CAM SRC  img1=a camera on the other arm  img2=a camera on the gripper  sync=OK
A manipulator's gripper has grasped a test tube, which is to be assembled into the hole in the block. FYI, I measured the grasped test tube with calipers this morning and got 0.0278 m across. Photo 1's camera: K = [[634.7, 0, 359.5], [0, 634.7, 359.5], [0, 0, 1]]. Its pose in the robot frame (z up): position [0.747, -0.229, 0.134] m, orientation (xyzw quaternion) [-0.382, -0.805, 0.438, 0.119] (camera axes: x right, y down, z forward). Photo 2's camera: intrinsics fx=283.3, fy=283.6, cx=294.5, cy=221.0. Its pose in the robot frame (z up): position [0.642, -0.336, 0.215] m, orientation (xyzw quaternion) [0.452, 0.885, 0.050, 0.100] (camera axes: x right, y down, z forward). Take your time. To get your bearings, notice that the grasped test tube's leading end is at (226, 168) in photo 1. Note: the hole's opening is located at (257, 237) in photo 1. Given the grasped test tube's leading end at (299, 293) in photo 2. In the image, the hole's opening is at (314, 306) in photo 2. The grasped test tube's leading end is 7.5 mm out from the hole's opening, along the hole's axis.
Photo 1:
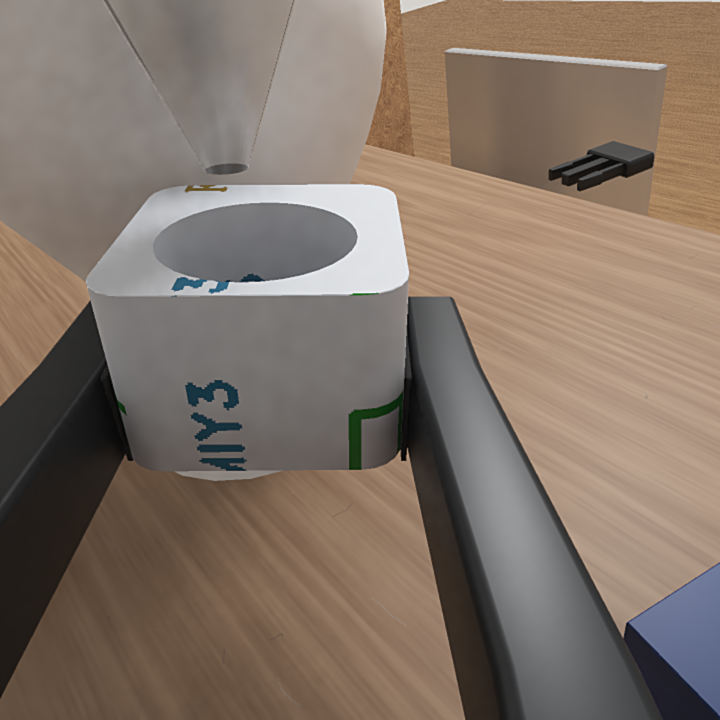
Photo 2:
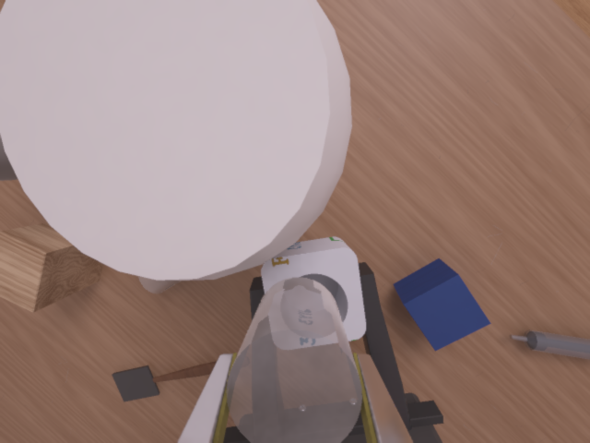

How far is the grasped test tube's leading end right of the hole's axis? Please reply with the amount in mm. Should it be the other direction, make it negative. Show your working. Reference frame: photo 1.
Leading end at (226, 168), hole at (257, 237)
Gap along the axis ≈ 7.5 mm
Pushed straight in, it lands at (231, 213)
Its miss has a component of 22.7 px left
Scale that way ≈ 6.31 px/mm
Offset = 22.7 / 6.31 = 3.6 mm
Answer: -3.6
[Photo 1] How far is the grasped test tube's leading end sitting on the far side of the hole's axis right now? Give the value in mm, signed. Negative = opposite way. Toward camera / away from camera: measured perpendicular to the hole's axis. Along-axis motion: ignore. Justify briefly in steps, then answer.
Photo 1: leading end at (226, 168), hole at (257, 237)
Photo 2: leading end at (299, 293), hole at (314, 306)
Let g be the gap along the axis, d the offset away from photo 1's camera, and s the offset to the right in photo 1
s ≈ -3.6 mm
In photo 1 it looks 11.0 mm out along the axis: 0.93 g + 0.38 d + 0.01 s = 11.0
In photo 2 it looks -6.3 mm out along the axis: 0.39 g - 0.91 d - 0.15 s = -6.3
Solving: g = 7.5 mm, d = 10.7 mm
Answer: 10.7
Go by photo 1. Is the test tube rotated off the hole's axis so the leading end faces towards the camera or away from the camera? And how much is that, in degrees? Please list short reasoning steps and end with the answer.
If it were straight, the test tube would be seen about 74° from end-on
It's seen about 76° from end-on
Its tail end leans 76 - 74 = 2° away from the camera, so its leading end points towards the camera
Answer: Towards, 2°
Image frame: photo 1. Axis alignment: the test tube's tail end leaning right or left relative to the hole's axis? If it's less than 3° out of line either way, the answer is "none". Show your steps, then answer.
Leading end at (226, 168)
20 mm back along its center line: (207, 28)
If it were straight, that would be at (210, 29)
The difference has a component of 2.9 px left
At about 7.1 px/mm, that's 2.9 / 7.1 = 0.4 mm
Its tail end leans asin(0.4 / 20) = 1° that way, so its leading end points right
Answer: none
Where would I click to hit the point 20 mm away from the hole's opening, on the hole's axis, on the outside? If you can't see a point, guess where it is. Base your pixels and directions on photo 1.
(243, 99)
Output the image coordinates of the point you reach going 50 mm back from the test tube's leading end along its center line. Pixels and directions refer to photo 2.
(295, 357)
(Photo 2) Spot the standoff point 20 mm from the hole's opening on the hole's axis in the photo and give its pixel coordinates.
(317, 327)
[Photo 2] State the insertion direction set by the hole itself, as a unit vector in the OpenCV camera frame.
[0.00, -0.11, 0.99]
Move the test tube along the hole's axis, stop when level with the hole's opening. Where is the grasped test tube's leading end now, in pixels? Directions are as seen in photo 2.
(299, 287)
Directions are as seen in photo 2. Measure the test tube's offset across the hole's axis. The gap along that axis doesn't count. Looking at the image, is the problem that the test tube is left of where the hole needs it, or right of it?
It's left of it.
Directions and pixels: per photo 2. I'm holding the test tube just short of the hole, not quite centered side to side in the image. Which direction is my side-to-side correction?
Rightward.
